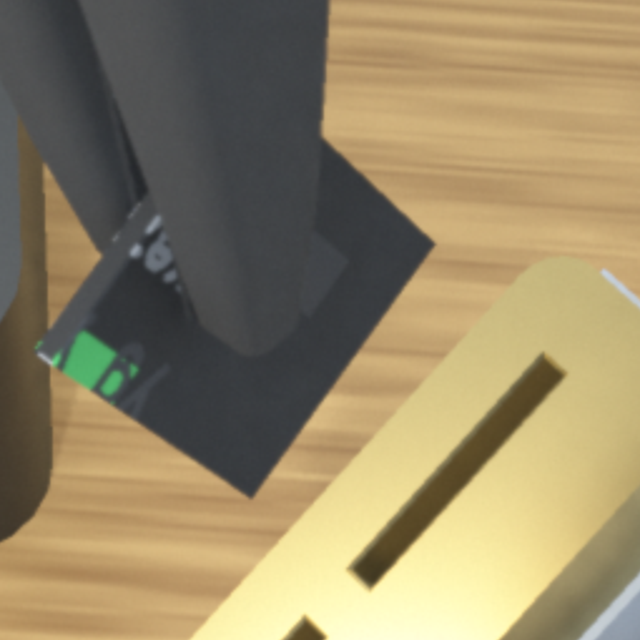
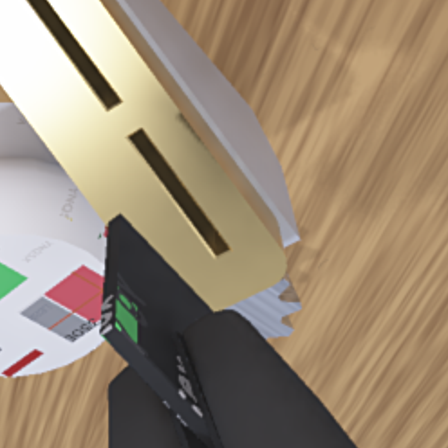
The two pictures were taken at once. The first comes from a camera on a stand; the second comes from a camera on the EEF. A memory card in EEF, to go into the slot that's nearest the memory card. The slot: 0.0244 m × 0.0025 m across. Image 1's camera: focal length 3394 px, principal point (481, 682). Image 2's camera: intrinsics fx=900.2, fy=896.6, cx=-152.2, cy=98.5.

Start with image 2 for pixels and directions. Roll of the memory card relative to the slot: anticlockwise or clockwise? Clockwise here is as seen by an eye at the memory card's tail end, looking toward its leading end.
Anticlockwise
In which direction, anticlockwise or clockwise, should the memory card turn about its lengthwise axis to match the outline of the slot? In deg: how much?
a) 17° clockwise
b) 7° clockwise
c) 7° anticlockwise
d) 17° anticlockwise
b
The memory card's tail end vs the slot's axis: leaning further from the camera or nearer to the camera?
Nearer
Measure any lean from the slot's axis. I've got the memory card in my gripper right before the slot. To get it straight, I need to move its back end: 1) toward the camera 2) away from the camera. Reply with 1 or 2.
2
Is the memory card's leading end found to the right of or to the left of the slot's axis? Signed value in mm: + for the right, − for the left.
+0.3
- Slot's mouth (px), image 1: (456, 472)
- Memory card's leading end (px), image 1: (335, 366)
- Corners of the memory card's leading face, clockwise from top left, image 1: (417, 231), (437, 244), (253, 500), (233, 486)
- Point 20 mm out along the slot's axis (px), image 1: (374, 409)
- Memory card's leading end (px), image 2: (177, 283)
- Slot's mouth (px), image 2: (178, 193)
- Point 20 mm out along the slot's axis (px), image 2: (176, 244)
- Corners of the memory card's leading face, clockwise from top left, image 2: (108, 221), (120, 212), (247, 345), (233, 354)
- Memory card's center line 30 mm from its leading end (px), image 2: (190, 406)
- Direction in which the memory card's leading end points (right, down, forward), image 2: [0.30, -0.23, 0.93]
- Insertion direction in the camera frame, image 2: [0.35, -0.27, 0.90]
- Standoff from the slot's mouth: 30.6 mm
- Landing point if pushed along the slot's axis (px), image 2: (180, 198)
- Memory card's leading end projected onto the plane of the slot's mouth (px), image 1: (464, 466)
